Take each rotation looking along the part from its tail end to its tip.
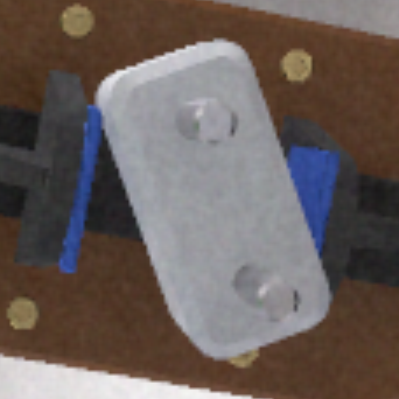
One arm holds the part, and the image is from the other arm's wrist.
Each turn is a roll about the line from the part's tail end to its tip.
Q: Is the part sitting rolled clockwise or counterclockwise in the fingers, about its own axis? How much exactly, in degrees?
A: clockwise, 30.5°
